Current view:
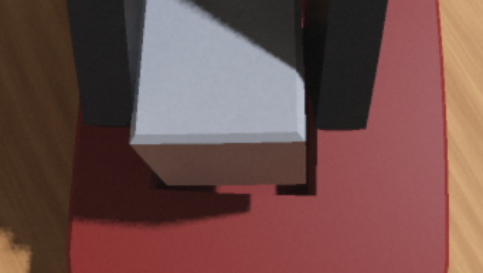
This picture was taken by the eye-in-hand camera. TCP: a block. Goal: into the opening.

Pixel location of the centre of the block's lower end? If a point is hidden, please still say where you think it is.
(237, 121)
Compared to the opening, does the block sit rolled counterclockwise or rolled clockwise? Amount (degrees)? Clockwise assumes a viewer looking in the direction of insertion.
Counterclockwise, 2 degrees
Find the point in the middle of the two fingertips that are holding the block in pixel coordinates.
(225, 92)
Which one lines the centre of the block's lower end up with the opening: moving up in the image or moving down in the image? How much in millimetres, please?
Up, 3.1 mm
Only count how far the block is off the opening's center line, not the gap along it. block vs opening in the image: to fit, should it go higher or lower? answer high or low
high
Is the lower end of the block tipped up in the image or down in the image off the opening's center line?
Down
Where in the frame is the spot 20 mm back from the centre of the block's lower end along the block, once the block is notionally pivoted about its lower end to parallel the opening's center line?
(242, 80)
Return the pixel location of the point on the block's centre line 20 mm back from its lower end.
(217, 59)
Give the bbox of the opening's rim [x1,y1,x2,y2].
[149, 32, 317, 196]
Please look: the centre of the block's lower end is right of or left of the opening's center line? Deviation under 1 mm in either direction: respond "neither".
neither
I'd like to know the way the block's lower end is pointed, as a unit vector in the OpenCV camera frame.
[0.15, 0.42, 0.90]
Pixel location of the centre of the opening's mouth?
(236, 112)
